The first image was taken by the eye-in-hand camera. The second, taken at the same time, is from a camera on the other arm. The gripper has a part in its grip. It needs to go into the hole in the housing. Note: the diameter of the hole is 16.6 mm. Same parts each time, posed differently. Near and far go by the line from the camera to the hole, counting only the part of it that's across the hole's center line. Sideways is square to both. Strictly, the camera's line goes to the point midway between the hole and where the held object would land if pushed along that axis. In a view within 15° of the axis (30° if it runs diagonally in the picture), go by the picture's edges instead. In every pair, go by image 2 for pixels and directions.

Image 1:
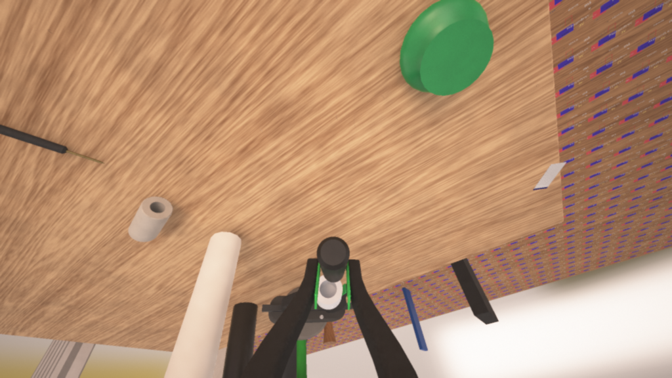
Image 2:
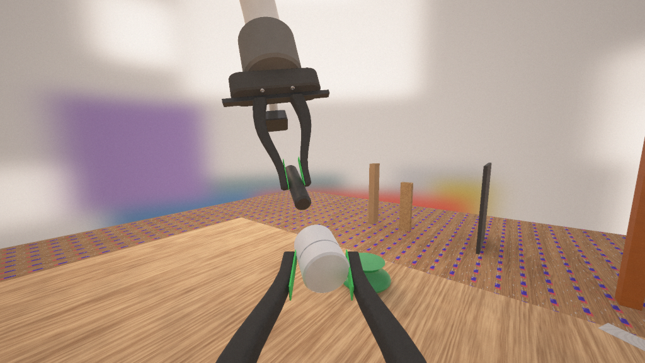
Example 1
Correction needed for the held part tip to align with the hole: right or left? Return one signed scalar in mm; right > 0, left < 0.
-4.7

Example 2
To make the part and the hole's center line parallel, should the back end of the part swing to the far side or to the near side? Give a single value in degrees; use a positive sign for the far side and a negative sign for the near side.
+8.6

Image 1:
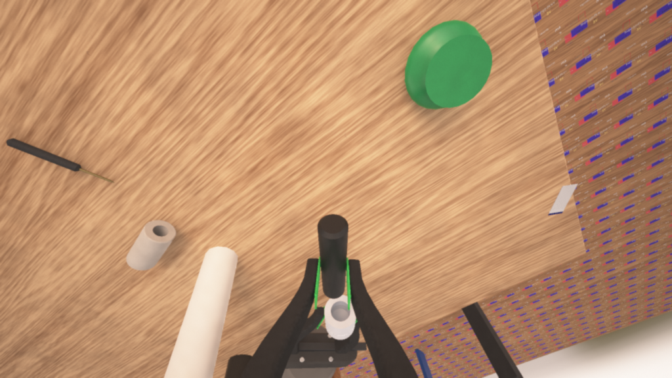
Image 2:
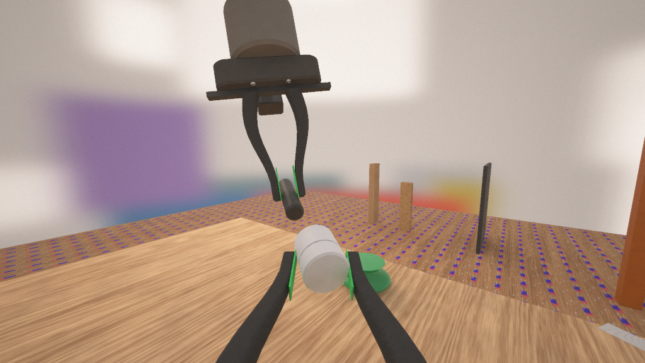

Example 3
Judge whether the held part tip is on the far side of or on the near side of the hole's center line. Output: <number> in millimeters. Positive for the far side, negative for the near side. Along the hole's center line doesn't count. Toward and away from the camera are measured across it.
-2.4

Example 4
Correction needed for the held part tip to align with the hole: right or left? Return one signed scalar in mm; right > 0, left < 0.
+5.0

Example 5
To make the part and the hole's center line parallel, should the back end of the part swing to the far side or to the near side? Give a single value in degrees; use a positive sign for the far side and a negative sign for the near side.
0.0

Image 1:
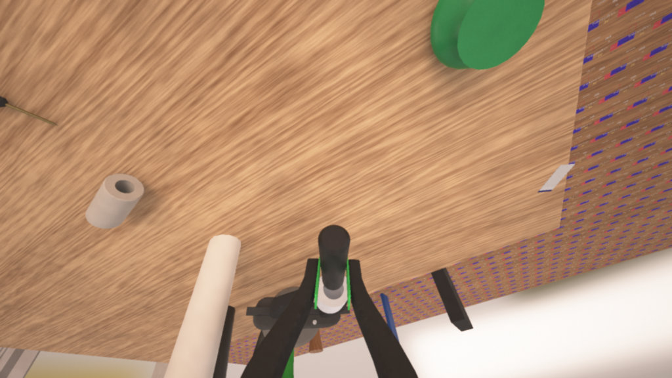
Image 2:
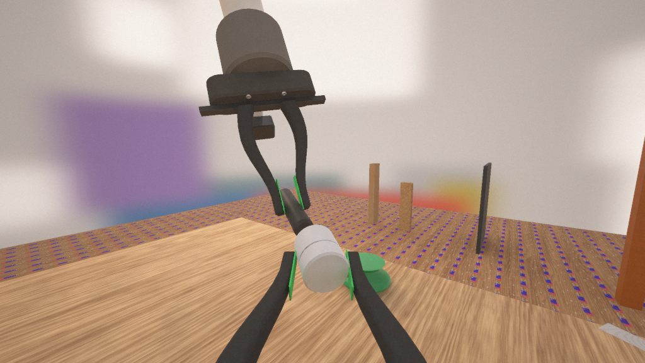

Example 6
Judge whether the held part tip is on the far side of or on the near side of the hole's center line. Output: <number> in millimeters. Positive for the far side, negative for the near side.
+0.6

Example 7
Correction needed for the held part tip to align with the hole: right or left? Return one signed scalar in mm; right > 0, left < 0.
+2.8
